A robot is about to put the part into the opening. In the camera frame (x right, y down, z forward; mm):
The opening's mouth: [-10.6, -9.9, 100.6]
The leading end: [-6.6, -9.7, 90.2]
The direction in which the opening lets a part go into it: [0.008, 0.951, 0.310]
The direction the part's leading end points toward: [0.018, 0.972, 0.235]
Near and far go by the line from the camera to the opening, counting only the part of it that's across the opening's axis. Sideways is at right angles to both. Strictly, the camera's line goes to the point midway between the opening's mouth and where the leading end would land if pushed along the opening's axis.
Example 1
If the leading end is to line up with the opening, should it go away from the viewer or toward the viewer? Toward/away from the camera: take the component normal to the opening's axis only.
away
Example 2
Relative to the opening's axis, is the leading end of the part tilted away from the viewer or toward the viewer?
toward
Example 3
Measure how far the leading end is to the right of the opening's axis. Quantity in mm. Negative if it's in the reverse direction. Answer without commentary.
3
